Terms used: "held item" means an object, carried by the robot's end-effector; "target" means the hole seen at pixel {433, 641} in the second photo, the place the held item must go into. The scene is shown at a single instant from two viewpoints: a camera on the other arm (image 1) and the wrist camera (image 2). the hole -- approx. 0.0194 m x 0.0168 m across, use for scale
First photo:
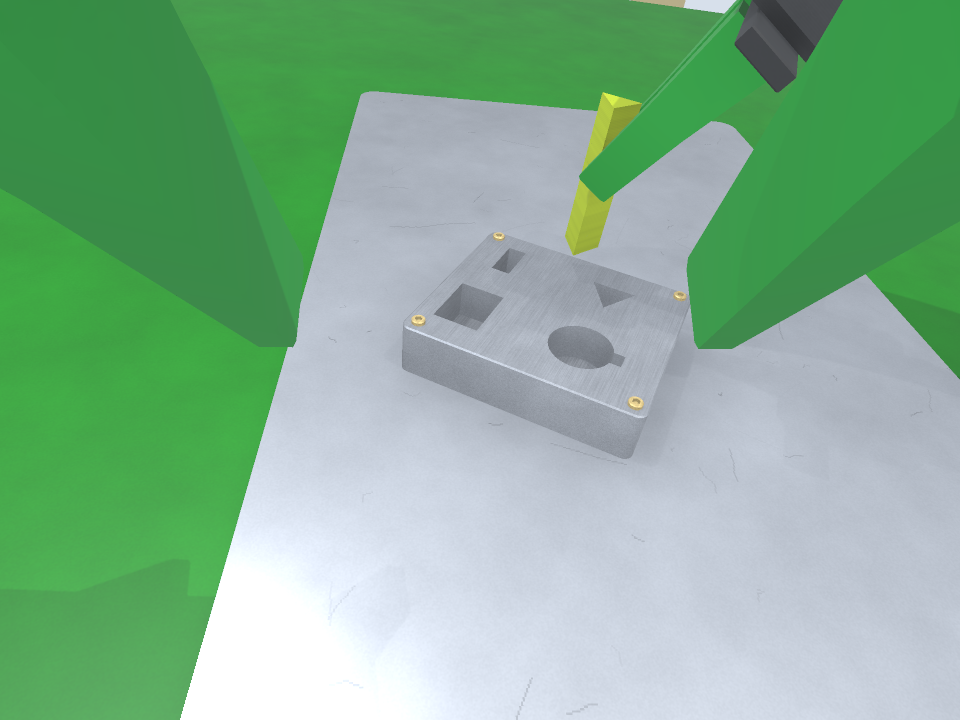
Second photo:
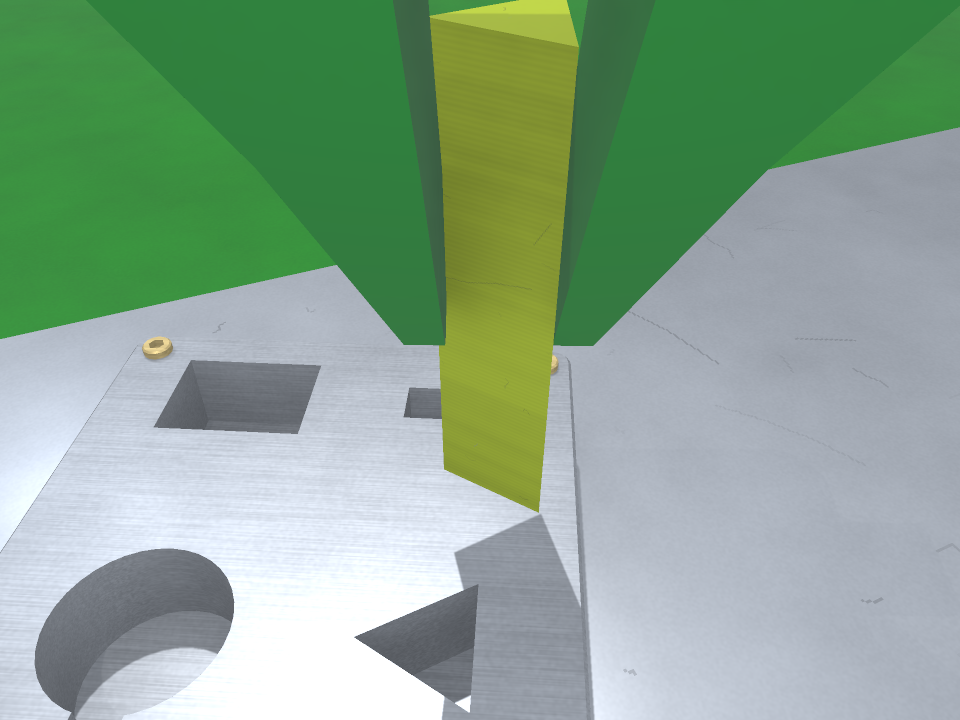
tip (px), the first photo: (578, 246)
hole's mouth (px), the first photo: (610, 294)
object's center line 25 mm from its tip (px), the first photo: (593, 195)
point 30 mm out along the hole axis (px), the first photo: (627, 234)
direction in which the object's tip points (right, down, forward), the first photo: [-0.14, 0.74, 0.66]
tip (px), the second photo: (505, 469)
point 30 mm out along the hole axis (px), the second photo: (425, 496)
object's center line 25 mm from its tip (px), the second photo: (510, 339)
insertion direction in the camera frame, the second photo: [-0.01, 0.78, 0.63]
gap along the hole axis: 1.29 cm
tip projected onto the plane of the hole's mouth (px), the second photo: (503, 525)
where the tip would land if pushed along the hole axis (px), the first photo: (572, 270)

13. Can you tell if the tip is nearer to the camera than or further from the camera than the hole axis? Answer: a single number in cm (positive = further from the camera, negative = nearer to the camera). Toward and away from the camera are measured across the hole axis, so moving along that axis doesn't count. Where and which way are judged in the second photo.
2.01

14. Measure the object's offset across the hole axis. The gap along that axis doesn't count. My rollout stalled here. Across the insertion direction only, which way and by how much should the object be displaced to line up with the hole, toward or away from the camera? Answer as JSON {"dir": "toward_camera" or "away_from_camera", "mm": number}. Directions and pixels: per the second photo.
{"dir": "toward_camera", "mm": 20.1}

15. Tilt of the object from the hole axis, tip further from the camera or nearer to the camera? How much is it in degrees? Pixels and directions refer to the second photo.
2 degrees further

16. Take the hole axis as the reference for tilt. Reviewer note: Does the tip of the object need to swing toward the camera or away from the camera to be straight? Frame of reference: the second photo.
The tip needs to swing 2° toward the camera.

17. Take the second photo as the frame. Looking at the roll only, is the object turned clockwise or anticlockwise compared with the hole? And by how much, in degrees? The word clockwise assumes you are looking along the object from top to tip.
3 degrees anticlockwise

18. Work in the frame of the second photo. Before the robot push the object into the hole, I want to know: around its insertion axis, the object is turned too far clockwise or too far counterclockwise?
Too far counterclockwise
